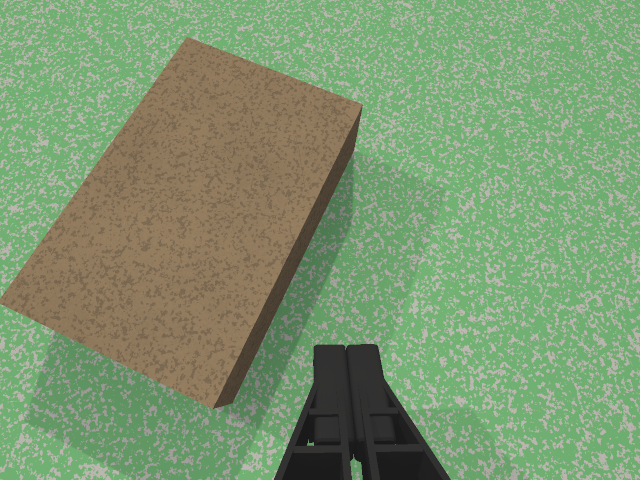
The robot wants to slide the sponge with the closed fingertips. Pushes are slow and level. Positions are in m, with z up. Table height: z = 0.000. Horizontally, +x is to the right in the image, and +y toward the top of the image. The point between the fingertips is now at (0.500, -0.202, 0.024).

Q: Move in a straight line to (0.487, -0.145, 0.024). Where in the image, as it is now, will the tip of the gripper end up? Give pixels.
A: (303, 171)

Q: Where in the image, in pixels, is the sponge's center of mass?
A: (208, 212)

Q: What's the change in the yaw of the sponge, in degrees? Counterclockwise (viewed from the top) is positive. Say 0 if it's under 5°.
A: 17

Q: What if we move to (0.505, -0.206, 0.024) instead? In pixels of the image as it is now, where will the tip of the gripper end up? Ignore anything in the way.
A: (366, 370)

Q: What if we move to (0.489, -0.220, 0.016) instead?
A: (306, 425)
